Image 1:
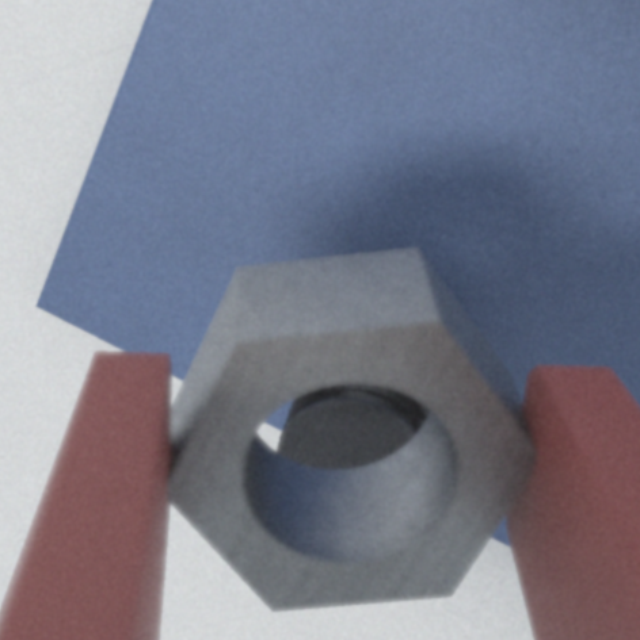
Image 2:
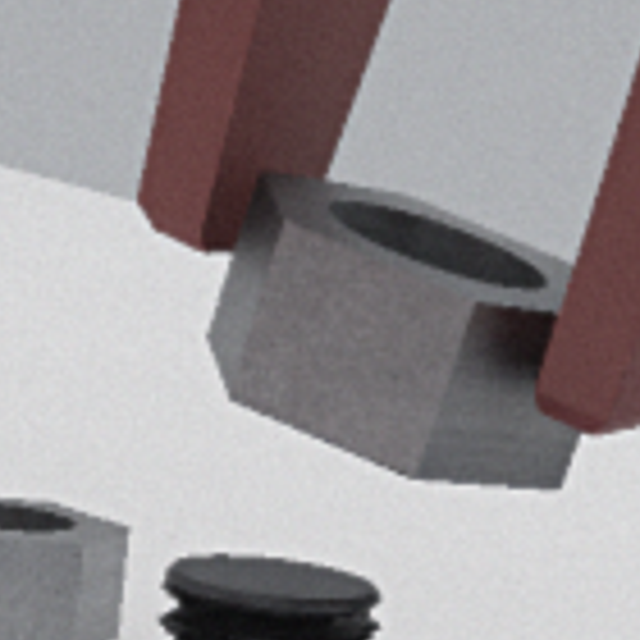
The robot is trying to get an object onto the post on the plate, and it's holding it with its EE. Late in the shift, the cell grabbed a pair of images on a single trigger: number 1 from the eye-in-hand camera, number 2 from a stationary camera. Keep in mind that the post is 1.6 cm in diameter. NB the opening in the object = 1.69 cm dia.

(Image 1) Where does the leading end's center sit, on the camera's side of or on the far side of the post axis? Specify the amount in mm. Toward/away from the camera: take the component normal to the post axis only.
Camera's side, 14.2 mm

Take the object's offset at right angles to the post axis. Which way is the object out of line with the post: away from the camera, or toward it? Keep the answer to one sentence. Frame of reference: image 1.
It is out of line toward the camera.
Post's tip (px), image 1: (350, 469)
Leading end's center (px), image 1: (339, 389)
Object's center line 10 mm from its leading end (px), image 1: (347, 451)
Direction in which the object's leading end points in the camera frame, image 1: [0.02, -0.50, 0.86]
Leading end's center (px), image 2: (380, 416)
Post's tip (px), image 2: (274, 576)
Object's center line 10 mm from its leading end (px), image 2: (423, 290)
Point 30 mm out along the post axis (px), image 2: (322, 148)
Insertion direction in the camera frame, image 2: [-0.14, 0.96, 0.25]
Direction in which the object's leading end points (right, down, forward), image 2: [-0.34, 0.88, 0.34]
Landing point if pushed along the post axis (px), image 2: (364, 554)
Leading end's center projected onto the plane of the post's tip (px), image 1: (357, 338)

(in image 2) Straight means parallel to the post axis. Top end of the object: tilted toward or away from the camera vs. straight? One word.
toward

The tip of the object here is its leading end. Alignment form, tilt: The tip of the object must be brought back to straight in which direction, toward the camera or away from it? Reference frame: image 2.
The tip must be brought back 7° toward the camera.
